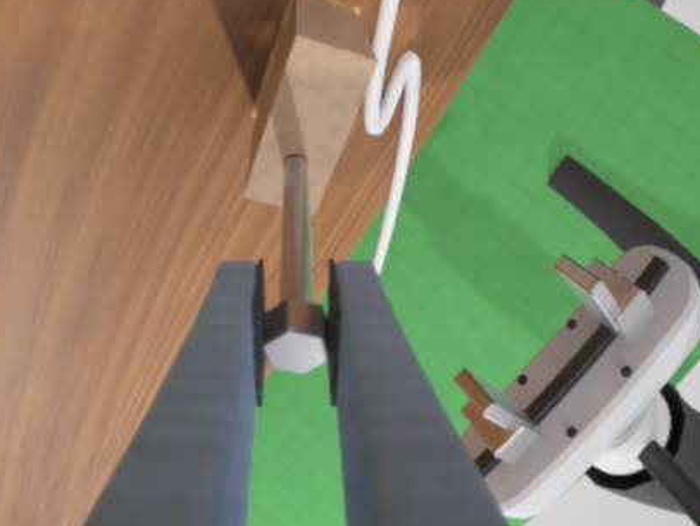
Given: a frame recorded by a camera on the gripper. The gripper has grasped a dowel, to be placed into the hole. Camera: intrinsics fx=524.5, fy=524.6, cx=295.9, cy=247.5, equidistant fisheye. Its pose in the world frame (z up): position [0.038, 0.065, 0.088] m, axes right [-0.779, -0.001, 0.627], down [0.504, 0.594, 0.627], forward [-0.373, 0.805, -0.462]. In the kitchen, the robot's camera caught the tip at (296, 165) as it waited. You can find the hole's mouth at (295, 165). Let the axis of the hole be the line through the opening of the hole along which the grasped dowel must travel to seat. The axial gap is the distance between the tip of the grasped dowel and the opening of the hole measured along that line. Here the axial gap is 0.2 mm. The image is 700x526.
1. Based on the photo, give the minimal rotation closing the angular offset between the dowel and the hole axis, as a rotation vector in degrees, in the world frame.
[0, 0, 0]
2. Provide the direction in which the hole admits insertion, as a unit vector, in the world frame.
[-0.61, 0.26, -0.75]
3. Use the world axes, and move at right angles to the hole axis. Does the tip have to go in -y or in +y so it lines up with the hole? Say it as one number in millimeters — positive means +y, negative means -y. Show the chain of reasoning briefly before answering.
Move right ≈ -0.1 mm, along [-0.78, 0.00, 0.63]
Move away from the camera ≈ 0.1 mm, along [0.16, 0.97, 0.20]
y: -0.1 × 0.0 + 0.1 × 0.97 = 0.1 mm
=> 0.1
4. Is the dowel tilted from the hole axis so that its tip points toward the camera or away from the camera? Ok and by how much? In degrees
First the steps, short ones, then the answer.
If it were straight, the dowel would be seen about 30° from end-on
It's seen about 30° from end-on
Its tail end leans 30 - 30 = 0°
=> 0°
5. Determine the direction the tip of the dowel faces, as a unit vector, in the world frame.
[-0.61, 0.26, -0.75]
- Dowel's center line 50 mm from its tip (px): (296, 319)
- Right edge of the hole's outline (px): (308, 165)
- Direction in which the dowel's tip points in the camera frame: [0.00, -0.62, 0.78]
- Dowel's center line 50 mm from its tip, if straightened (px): (295, 319)
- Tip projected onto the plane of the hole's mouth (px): (296, 164)
